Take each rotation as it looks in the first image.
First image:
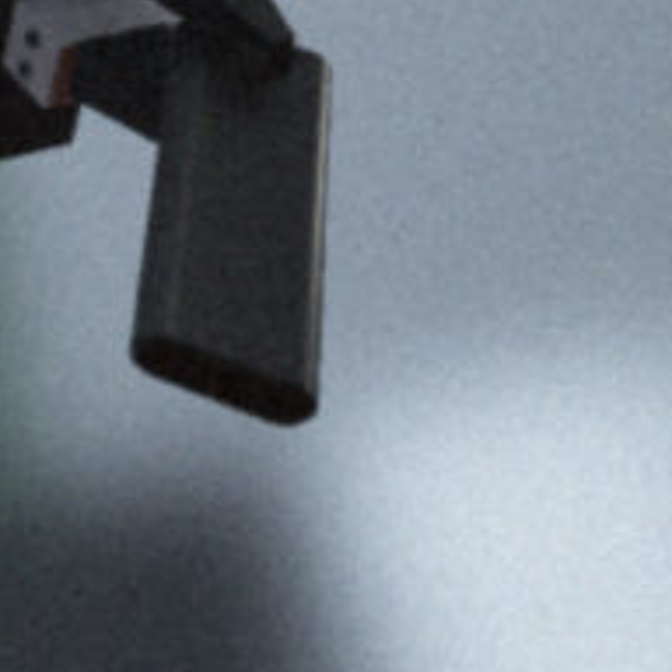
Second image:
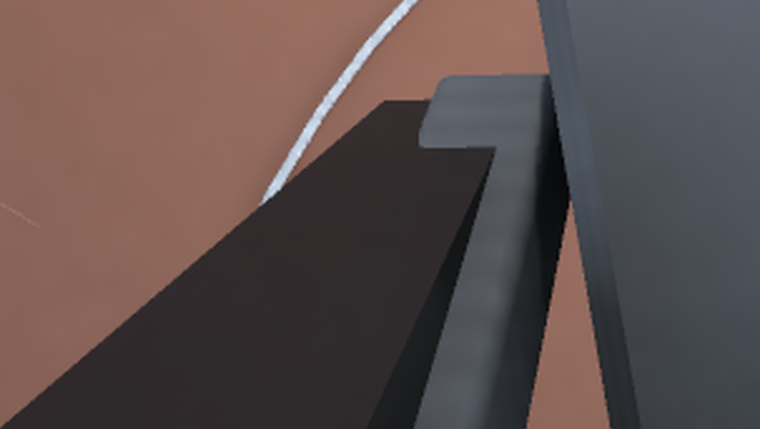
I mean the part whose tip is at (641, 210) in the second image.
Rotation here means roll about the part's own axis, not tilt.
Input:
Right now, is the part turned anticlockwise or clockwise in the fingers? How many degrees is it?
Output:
Clockwise, 10°
